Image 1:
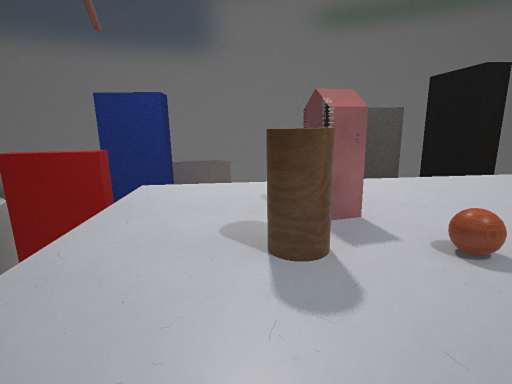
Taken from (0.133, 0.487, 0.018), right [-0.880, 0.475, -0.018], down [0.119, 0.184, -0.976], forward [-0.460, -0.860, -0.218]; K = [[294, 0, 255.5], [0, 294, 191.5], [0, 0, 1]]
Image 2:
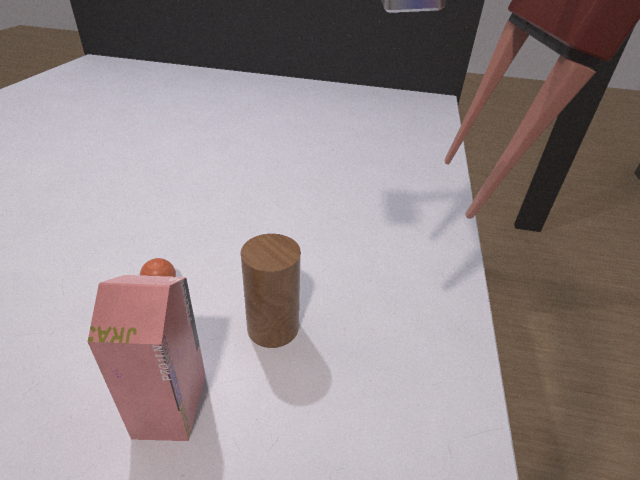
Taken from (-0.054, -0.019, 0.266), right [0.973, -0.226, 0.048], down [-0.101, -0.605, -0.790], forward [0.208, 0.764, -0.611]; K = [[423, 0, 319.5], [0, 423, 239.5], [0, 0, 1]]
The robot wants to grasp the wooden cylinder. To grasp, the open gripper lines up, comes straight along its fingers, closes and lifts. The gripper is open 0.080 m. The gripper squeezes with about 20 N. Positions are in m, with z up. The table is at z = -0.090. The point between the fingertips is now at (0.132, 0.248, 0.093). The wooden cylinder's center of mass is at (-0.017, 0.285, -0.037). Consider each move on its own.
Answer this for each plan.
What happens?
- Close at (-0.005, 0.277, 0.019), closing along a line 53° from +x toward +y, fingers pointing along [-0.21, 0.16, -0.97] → The fingers miss it, and close on air.
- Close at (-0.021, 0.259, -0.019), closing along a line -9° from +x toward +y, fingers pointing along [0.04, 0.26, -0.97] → It slips out as the fingers close.
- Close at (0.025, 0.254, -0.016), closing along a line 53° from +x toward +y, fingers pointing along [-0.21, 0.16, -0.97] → The fingers miss it, and close on air.
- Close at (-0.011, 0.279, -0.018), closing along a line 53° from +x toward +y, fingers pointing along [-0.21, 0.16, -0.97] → It's held firmly, and lifts cleanly.
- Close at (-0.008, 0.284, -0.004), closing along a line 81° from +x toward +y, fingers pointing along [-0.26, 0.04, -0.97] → It's held firmly, and lifts cleanly.
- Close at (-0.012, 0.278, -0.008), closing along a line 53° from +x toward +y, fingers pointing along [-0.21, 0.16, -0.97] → It's held firmly, and lifts cleanly.
